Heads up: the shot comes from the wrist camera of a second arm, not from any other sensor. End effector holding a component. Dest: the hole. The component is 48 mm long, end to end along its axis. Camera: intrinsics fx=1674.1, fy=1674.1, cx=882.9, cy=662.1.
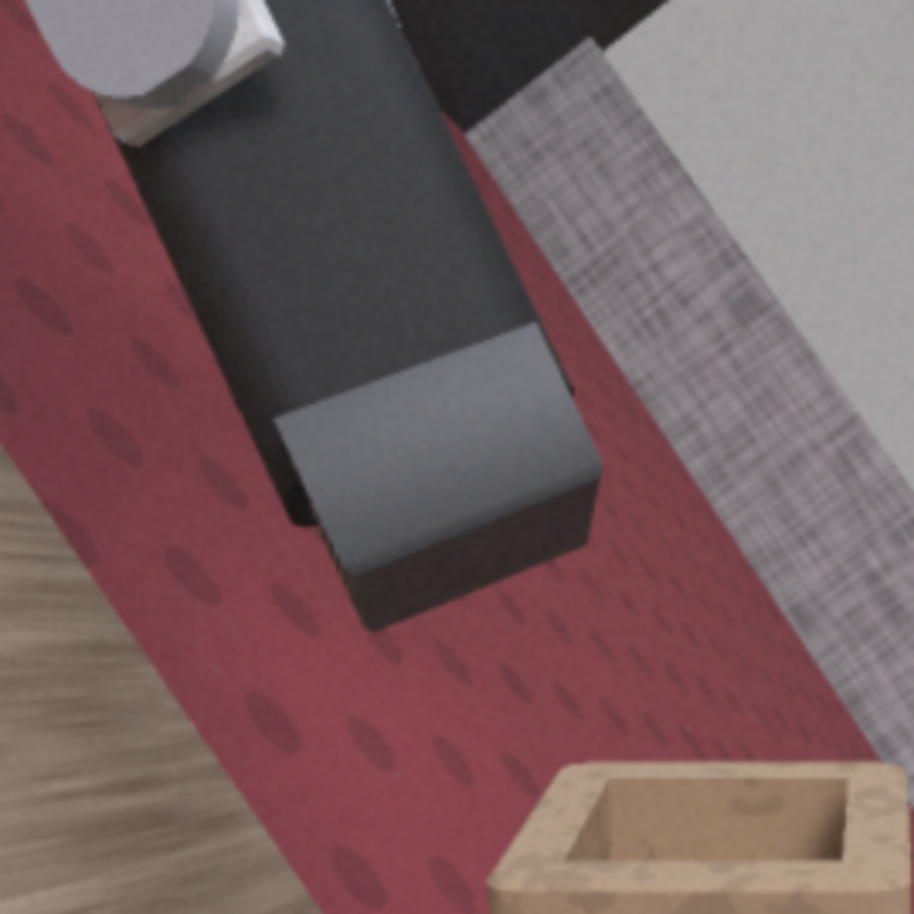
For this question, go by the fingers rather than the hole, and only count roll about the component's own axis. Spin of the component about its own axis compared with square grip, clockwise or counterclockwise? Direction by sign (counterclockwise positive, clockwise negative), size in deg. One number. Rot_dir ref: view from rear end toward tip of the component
29
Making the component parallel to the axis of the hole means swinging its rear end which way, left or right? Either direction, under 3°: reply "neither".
right
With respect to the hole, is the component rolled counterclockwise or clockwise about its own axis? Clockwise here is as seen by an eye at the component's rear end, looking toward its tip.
counterclockwise
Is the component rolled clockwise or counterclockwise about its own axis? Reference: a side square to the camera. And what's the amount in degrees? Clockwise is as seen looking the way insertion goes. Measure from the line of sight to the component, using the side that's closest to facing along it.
counterclockwise, 6°
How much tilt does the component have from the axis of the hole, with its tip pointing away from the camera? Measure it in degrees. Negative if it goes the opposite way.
-23
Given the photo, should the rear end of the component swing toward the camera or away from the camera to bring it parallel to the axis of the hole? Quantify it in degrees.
toward, 23°
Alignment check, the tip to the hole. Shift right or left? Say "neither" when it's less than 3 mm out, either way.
right
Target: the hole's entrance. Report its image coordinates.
(717, 816)
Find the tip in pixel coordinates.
(481, 559)
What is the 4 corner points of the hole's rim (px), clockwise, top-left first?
(608, 778), (848, 778), (843, 860), (563, 860)
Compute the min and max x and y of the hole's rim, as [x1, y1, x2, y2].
[563, 778, 848, 860]
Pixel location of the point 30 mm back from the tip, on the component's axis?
(293, 159)
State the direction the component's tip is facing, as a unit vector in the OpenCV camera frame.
[0.44, 0.89, -0.08]
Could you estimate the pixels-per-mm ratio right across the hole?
14.8
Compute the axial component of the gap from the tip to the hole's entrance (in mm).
18 mm
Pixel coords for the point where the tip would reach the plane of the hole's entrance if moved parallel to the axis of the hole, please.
(495, 817)
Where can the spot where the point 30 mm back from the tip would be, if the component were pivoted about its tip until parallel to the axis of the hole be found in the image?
(454, 74)
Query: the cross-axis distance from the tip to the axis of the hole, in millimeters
15 mm
